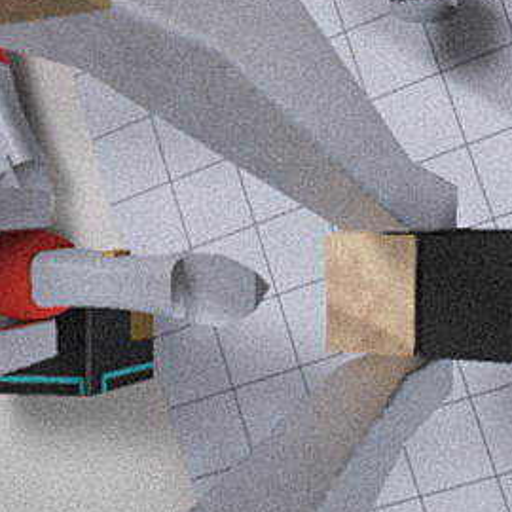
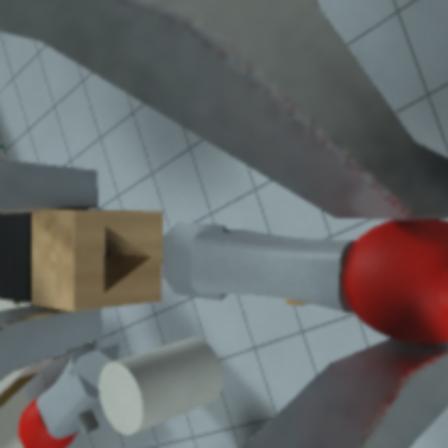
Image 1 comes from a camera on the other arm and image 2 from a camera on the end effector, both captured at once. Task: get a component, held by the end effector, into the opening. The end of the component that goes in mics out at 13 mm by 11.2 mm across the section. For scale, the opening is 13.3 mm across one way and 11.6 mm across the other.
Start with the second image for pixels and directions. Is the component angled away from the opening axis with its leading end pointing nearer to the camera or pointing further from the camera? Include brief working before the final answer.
Leading end at (171, 255)
50 mm back along its center line: (405, 278)
If it were straight, that would be at (398, 273)
The difference has a component of 7.2 px further from the camera
At about 3.61 px/mm, that's 7.2 / 3.61 = 2.0 mm
Its tail end leans asin(2.0 / 50) = 2° that way, so its leading end points nearer to the camera
So: Nearer
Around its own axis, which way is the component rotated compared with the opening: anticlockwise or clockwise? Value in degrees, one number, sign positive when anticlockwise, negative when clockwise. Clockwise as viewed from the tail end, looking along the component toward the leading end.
0
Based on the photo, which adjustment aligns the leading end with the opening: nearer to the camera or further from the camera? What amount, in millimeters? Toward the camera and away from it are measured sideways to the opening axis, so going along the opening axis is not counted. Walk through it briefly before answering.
The second image: leading end at (171, 255), opening at (120, 258)
The first image: leading end at (260, 289), opening at (345, 284)
Let g be the gap along the axis, d the offset away from the second image's camera, and s the offset downward in the second image
s ≈ -1.4 mm
In the second image it looks 9.0 mm out along the axis: 0.61 g + 0.8 d + 0.01 s = 9.0
In the first image it looks 15.3 mm out along the axis: 0.96 g - 0.29 d + 0.07 s = 15.3
Solving: g = 15.8 mm, d = -0.8 mm
So: Further, 0.8 mm
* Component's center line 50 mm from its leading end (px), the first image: (37, 274)
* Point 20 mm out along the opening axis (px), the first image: (240, 280)
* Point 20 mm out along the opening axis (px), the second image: (189, 264)
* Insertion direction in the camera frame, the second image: [-0.80, -0.03, 0.60]
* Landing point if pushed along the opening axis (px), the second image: (118, 251)
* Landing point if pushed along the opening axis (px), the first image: (344, 293)
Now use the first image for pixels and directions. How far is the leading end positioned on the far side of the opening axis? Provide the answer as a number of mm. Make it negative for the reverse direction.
-0.4
